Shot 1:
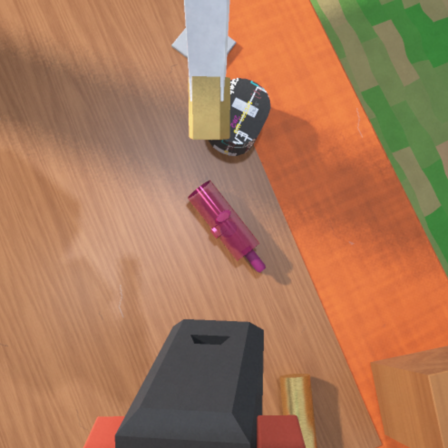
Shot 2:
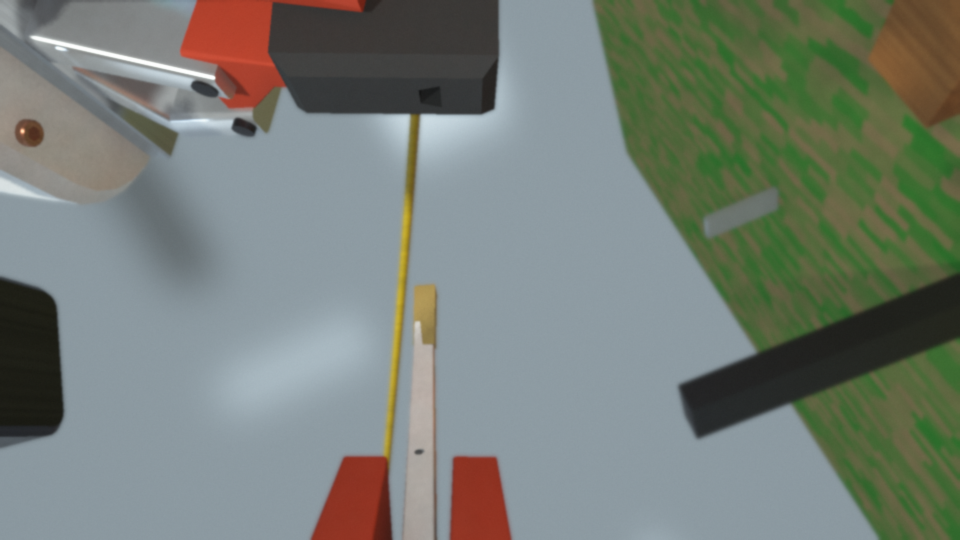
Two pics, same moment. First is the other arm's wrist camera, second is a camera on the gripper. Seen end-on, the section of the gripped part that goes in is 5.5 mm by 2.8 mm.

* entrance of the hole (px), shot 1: (209, 339)
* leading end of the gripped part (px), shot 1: (207, 139)
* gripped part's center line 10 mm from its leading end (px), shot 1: (207, 59)
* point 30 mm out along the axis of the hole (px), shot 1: (207, 126)
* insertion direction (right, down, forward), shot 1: [-0.01, 0.97, 0.24]
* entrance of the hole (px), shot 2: (430, 97)
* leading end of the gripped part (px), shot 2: (425, 288)
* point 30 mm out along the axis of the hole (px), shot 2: (425, 299)
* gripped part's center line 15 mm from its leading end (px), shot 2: (423, 402)
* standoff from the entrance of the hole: 28.4 mm
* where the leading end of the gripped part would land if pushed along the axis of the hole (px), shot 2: (430, 97)
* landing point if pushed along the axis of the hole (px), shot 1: (209, 339)
